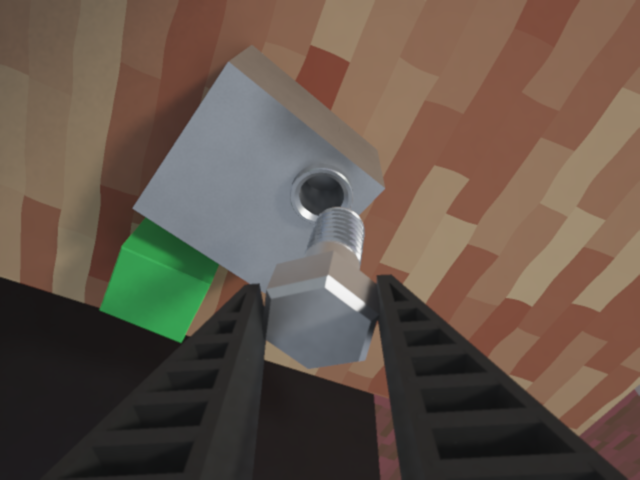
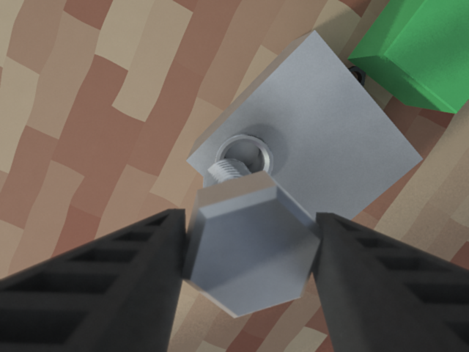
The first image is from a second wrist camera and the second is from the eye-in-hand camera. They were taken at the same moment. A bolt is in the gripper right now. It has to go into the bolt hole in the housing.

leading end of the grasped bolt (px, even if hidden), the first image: [339, 228]
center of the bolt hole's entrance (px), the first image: [321, 198]
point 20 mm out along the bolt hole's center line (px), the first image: [319, 219]
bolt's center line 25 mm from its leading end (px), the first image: [331, 264]
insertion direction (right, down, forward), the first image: [0.04, -0.51, 0.86]
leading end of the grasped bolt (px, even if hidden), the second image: [227, 182]
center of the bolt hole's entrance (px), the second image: [244, 163]
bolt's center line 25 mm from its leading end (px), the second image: [236, 206]
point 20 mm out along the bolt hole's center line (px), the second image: [247, 175]
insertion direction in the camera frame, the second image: [-0.03, -0.30, 0.95]
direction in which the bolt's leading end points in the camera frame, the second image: [-0.13, -0.30, 0.95]
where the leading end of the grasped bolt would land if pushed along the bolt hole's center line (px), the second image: [227, 163]
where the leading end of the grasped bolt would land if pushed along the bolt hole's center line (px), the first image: [339, 197]
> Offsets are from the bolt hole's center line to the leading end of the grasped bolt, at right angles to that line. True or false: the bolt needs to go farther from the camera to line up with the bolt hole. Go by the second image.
True
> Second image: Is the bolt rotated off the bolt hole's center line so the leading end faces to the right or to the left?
left
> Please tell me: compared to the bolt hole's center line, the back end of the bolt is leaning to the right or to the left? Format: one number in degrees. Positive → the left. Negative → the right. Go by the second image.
-6
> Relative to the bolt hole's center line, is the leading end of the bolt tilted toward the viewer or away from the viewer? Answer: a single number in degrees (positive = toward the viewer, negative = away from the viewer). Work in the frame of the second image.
+1
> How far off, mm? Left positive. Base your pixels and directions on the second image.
8 mm
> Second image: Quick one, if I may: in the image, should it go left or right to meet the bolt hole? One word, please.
right
